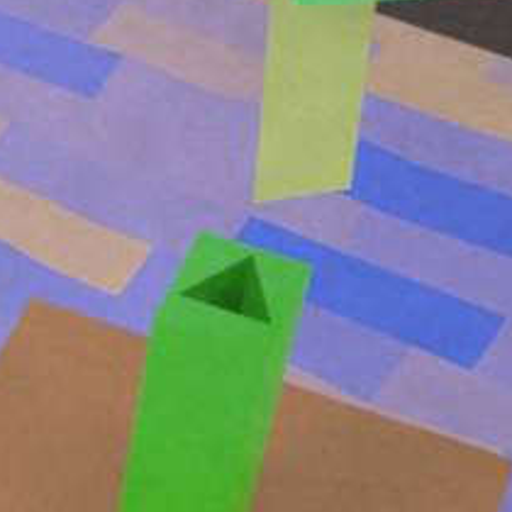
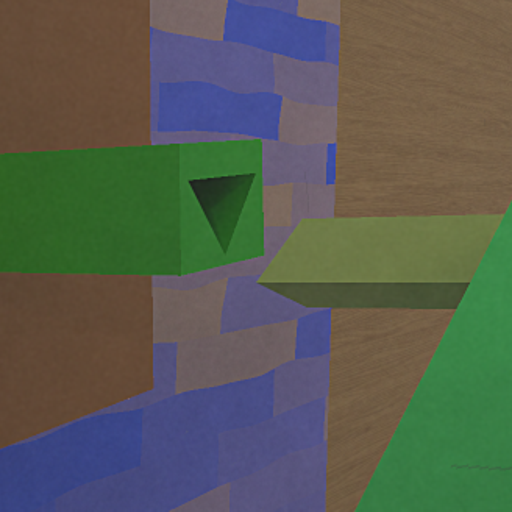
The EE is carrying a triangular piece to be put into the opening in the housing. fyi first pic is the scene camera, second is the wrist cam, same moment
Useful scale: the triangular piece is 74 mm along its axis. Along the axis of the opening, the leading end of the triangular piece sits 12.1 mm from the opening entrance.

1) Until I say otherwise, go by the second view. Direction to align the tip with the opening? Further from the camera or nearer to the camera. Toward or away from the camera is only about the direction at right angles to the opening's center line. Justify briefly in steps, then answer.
The second view: tip at (289, 269), opening at (224, 202)
The first view: tip at (294, 178), opening at (233, 290)
Let g be the gap along the axis, d the offset away from the second view's camera, and s the offset downward in the second view
s ≈ 8.0 mm
In the second view it looks 7.5 mm out along the axis: 0.72 g + 0.7 d - 0.03 s = 7.5
In the first view it looks 3.8 mm across the axis (right is positive): -0.95 d + 0.32 s = 3.8
Solving: g = 12.0 mm, d = -1.3 mm
Answer: Further

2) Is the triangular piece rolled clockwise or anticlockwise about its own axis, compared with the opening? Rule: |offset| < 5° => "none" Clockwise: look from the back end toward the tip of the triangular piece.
Anticlockwise

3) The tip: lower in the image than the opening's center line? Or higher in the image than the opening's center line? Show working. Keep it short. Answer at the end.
Tip at (289, 269), opening at (224, 202)
Gap along the axis ≈ 12.1 mm
Pushed straight in, it lands at (210, 267)
Its miss has a component of 65.6 px toward the bottom of the picture
Scale that way ≈ 8.22 px/mm
Offset = 65.6 / 8.22 = 8.0 mm
Answer: Lower

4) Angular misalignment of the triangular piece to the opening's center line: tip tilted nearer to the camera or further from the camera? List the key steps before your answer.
Tip at (289, 269)
20 mm back along its center line: (445, 268)
If it were straight, that would be at (437, 271)
The difference has a component of 9.4 px further from the camera
At about 4.6 px/mm, that's 9.4 / 4.6 = 2.0 mm
Its back end leans asin(2.0 / 20) = 6° that way, so its tip points nearer to the camera
Answer: Nearer
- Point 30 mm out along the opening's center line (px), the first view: (278, 89)
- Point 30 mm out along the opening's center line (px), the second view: (429, 198)
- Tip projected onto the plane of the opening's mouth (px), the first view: (276, 254)

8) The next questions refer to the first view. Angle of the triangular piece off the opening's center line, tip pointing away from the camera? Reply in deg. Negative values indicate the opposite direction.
-1
